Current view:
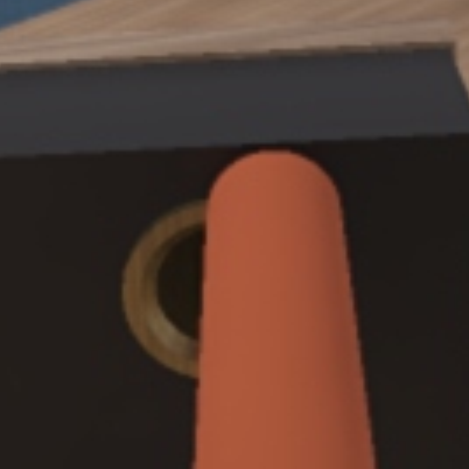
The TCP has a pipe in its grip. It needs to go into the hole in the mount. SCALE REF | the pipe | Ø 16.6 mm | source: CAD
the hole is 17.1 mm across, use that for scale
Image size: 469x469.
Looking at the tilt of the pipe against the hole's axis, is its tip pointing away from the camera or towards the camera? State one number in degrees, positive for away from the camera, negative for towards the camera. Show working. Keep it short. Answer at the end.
If it were straight, the pipe would be seen about 25° from end-on
It's seen about 23° from end-on
Its rear end leans 25 - 23 = 2° towards the camera, so its tip points away from the camera
Answer: 2
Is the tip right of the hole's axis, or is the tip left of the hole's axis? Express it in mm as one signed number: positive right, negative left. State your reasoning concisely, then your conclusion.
Tip at (273, 213), hole at (222, 294)
Gap along the axis ≈ 0.5 mm
Pushed straight in, it lands at (273, 212)
Its miss has a component of 57.3 px right
Scale that way ≈ 7.94 px/mm
Offset = 57.3 / 7.94 = 7.2 mm
Answer: 7.2
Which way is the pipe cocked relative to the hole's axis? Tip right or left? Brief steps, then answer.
Tip at (273, 213)
50 mm back along its center line: (282, 414)
If it were straight, that would be at (297, 424)
The difference has a component of 15.0 px left
At about 10.24 px/mm, that's 15.0 / 10.24 = 1.5 mm
Its rear end leans asin(1.5 / 50) = 2° that way, so its tip points right
Answer: right
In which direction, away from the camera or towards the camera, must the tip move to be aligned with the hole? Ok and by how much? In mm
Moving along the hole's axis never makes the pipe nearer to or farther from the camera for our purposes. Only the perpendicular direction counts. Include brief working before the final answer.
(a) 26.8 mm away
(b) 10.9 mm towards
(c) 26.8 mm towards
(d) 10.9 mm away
Tip at (273, 213), hole at (222, 294)
Gap along the axis ≈ 0.5 mm
Pushed straight in, it lands at (273, 212)
Its miss has a component of 77.9 px towards the camera
Scale that way ≈ 7.15 px/mm
Offset = 77.9 / 7.15 = 10.9 mm
Answer: d
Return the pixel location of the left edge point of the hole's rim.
(155, 299)
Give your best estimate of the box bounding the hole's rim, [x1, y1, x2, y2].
[155, 233, 289, 352]
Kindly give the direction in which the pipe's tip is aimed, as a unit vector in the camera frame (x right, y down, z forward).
[0.02, -0.42, 0.91]
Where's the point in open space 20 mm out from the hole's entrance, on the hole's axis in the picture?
(225, 372)
